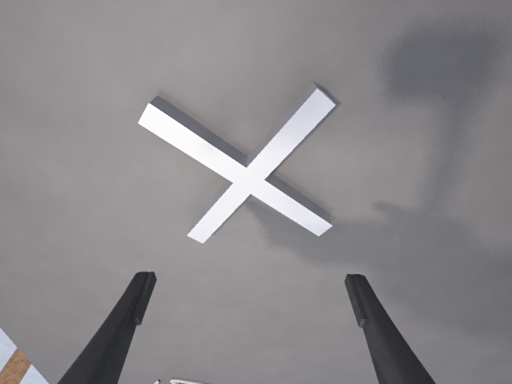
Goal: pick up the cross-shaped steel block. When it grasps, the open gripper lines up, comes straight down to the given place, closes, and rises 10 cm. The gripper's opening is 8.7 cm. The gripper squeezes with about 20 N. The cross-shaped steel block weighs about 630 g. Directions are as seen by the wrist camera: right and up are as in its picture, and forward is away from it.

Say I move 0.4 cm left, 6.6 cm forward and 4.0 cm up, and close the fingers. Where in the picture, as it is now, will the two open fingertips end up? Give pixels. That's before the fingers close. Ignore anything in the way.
(186, 188) and (308, 190)

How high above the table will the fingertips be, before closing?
2.4 cm

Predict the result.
The fingers miss it, and close on air.
